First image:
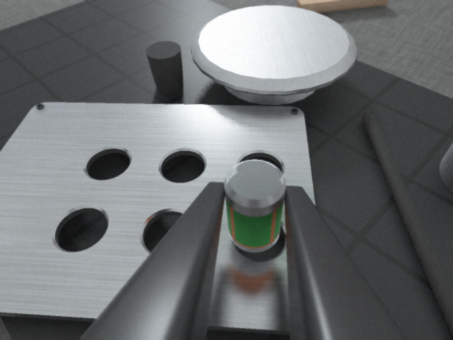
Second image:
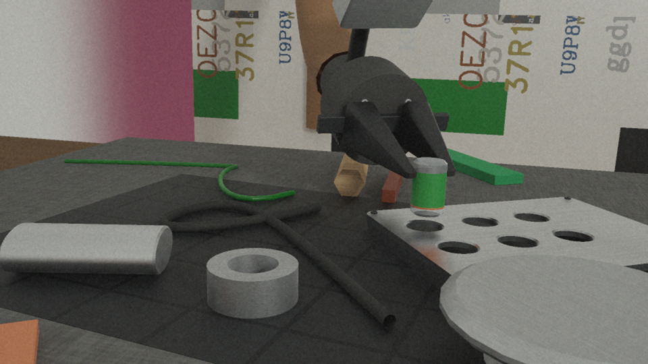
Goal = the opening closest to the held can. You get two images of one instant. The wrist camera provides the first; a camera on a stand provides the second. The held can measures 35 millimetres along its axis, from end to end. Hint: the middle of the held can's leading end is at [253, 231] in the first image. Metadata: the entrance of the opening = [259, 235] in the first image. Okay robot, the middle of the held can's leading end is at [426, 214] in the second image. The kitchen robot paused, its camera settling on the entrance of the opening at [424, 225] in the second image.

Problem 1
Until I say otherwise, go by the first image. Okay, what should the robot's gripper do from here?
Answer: Move the held can 2.4 mm to the right and 2.4 mm away from the viewer. Then guide it straight in.
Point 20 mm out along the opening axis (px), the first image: [261, 208]
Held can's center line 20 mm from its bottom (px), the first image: [254, 204]
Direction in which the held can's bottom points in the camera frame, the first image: [0.05, 0.65, 0.76]
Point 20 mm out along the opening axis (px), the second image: [426, 194]
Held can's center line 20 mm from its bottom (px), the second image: [428, 183]
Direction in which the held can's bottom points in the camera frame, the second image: [-0.03, 0.98, 0.20]
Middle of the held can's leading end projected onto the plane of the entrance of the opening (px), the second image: [426, 224]
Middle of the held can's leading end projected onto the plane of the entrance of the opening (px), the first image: [253, 239]
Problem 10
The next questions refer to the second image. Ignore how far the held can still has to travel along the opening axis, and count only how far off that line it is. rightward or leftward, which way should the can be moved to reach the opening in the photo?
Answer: leftward
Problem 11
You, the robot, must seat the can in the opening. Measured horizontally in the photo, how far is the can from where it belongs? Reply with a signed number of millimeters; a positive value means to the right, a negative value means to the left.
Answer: +1.1 mm
